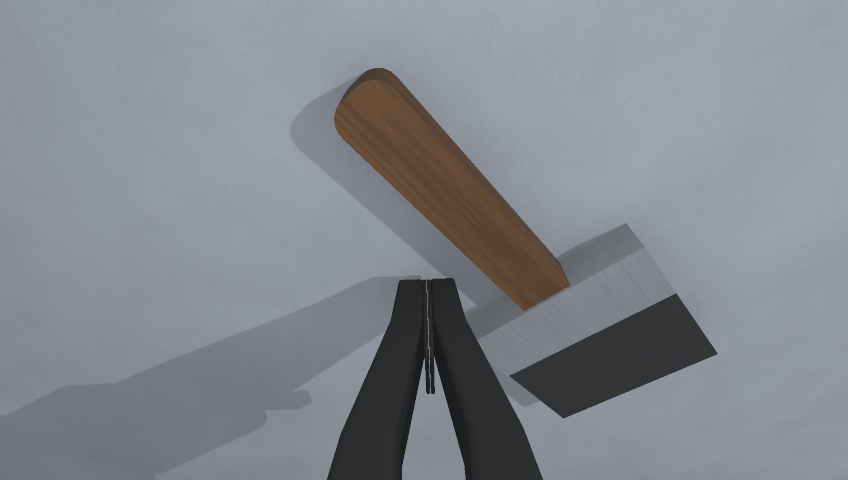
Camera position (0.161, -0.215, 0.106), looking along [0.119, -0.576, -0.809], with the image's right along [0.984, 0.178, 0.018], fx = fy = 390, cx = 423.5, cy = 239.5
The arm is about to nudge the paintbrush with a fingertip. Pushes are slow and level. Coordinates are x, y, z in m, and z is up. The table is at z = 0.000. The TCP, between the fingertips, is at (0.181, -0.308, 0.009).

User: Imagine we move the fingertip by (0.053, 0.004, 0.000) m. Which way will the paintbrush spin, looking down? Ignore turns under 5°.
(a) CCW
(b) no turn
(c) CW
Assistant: b

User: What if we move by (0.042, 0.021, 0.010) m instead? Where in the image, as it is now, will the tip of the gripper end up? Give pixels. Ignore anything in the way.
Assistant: (574, 287)
